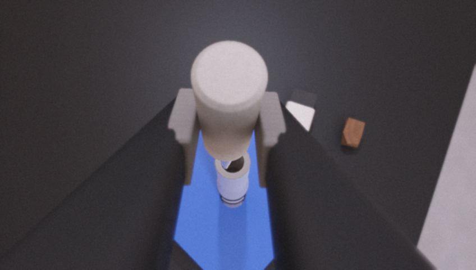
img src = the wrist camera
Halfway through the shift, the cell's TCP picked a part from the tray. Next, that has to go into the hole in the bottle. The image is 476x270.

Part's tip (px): [225, 166]
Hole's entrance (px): [232, 161]
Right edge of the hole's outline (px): [244, 161]
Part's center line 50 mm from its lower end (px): [227, 130]
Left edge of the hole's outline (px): [221, 161]
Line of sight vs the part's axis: 10°
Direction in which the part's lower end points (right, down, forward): [-0.04, 0.26, 0.96]
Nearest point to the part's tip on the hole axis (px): [232, 136]
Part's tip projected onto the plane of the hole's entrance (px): [227, 185]
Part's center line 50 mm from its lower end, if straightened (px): [221, 126]

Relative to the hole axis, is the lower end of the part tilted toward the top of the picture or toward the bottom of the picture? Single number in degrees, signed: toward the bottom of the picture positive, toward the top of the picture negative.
-1

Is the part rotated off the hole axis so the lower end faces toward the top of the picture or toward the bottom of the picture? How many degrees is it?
Up, 1°

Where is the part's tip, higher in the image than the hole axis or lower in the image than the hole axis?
Lower

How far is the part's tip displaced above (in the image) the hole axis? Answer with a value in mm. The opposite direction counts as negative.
-11.9

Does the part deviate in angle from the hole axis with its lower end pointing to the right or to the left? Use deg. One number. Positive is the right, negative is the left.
-2
